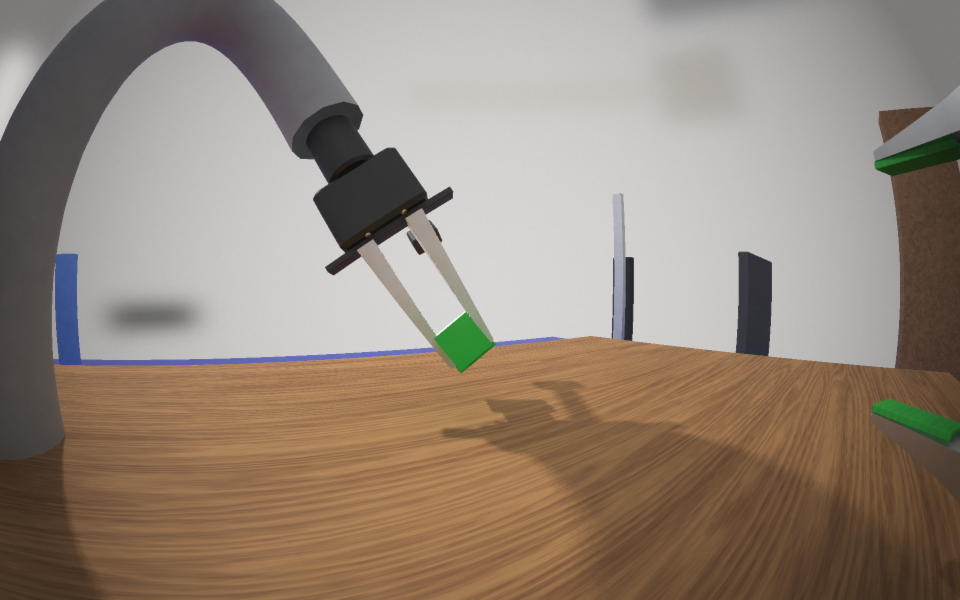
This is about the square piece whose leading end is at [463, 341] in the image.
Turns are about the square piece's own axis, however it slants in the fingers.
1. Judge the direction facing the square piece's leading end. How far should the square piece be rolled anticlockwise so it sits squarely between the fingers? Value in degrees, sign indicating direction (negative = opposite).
-6

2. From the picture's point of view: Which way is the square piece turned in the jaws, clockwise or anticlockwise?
anticlockwise
